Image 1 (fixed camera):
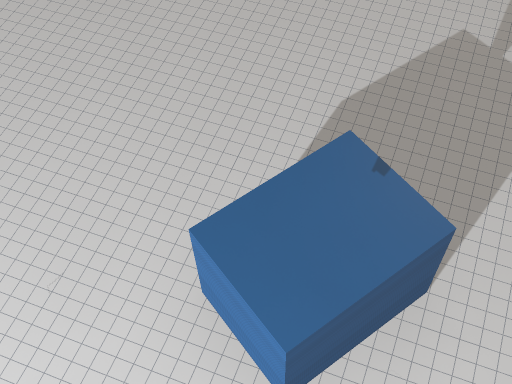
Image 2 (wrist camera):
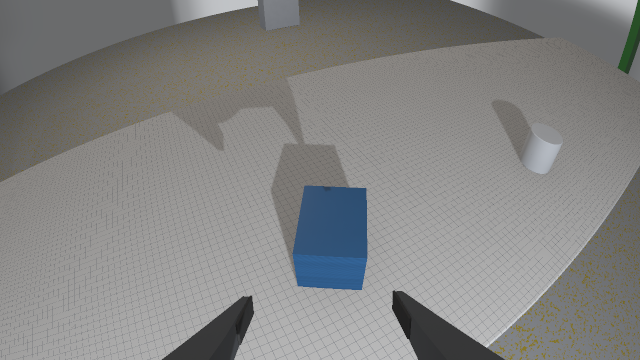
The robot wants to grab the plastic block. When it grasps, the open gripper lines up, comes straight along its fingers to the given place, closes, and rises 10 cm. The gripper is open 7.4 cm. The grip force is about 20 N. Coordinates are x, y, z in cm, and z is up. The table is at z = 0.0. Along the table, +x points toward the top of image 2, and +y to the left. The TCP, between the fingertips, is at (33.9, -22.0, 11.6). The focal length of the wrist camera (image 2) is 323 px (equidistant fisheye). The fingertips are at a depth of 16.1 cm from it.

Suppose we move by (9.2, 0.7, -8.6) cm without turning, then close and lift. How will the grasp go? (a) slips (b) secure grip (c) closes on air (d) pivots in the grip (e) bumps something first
e

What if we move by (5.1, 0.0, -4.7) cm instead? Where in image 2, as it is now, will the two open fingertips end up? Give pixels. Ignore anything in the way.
(273, 269) and (373, 266)

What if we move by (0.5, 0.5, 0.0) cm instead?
(245, 296) and (382, 292)

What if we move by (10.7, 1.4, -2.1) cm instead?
(257, 191) and (351, 188)
